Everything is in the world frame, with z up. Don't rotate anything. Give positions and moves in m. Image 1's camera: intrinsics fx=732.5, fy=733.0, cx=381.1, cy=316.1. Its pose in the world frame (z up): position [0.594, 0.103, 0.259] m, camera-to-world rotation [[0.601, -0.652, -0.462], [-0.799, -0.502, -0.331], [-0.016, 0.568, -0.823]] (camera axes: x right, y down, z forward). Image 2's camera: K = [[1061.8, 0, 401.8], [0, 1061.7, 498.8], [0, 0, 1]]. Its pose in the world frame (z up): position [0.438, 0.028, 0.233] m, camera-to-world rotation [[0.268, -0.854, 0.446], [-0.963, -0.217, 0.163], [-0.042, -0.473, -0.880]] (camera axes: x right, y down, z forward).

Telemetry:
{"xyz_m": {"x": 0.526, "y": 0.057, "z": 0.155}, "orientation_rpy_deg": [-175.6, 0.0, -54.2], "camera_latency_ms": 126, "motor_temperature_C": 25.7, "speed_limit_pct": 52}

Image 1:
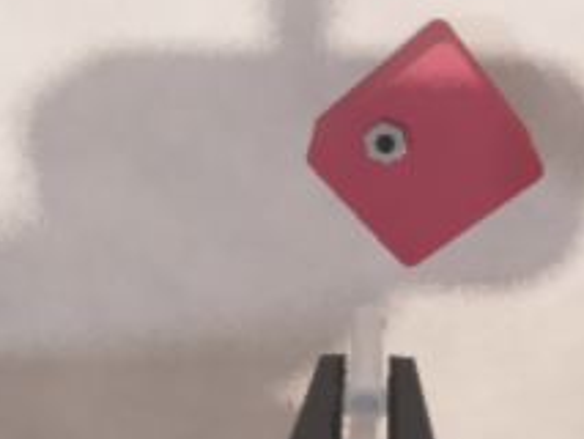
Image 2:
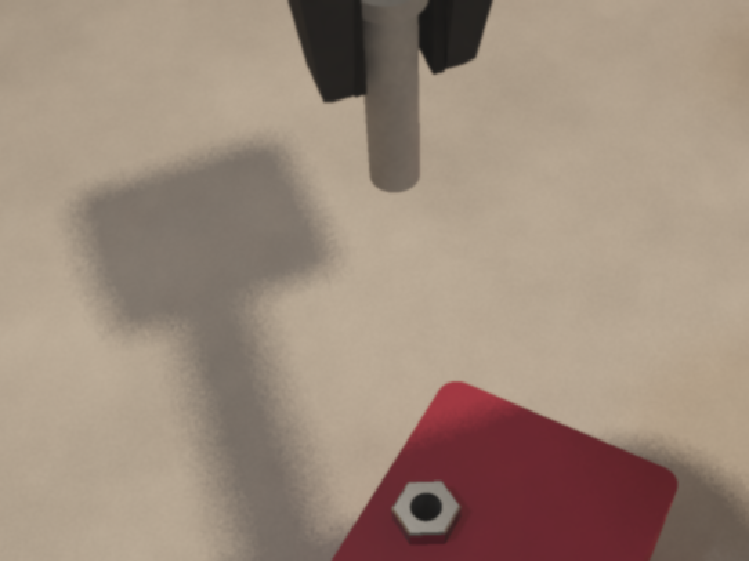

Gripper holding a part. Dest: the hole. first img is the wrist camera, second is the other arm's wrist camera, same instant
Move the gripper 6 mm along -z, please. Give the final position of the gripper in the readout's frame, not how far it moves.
{"x": 0.526, "y": 0.057, "z": 0.149}
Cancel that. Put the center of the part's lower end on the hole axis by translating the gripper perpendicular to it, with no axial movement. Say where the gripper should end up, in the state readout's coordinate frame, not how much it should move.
{"x": 0.528, "y": 0.056, "z": 0.155}
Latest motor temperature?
25.7 C
